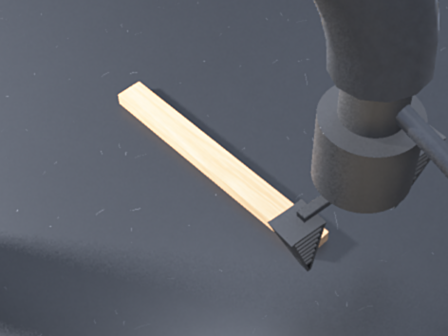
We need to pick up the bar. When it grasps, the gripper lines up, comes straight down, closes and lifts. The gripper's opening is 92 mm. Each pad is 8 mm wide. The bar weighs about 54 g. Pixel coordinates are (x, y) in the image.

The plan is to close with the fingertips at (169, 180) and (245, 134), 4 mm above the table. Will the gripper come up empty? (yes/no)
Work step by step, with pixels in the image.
Way in: clear.
The fingers overlap it by 9 mm from their tips.
Width at the pads: 27 mm
Once gripped, the pads press on it about 5° from head-on.
Weight: about 54 g
Center of mass: (214, 161), 11 mm horizontally from the middle of where it's gripped
The pads can hold that.
Answer: no
